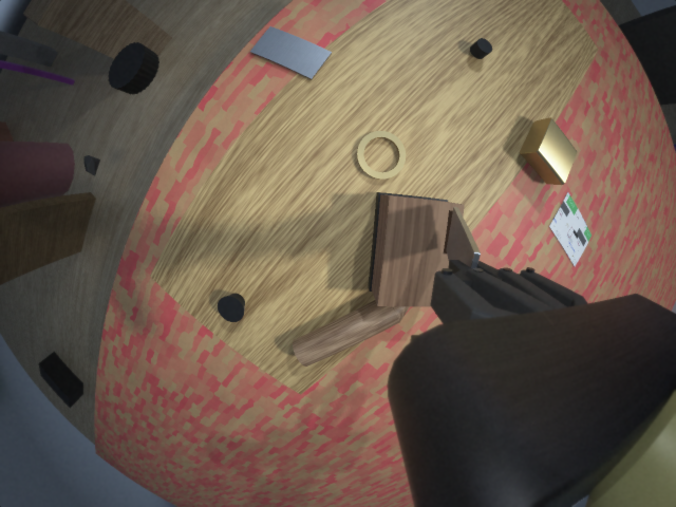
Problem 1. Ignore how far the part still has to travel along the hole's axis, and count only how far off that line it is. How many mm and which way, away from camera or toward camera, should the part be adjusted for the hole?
3.8 mm away from the camera.
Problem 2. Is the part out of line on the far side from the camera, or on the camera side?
On the camera side, 3.8 mm.
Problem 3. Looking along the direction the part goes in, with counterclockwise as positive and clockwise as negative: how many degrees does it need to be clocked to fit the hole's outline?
-3°
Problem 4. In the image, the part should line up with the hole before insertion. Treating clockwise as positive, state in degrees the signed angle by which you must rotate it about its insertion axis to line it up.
+3°
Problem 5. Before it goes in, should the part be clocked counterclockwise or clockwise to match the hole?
clockwise
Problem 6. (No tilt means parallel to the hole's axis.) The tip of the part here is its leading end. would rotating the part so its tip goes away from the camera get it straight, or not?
no
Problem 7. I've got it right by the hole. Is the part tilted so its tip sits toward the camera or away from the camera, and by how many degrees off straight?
Tip away from the camera, 11°
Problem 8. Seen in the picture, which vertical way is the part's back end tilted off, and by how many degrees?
Down, 18°
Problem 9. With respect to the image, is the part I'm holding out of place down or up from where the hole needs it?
up
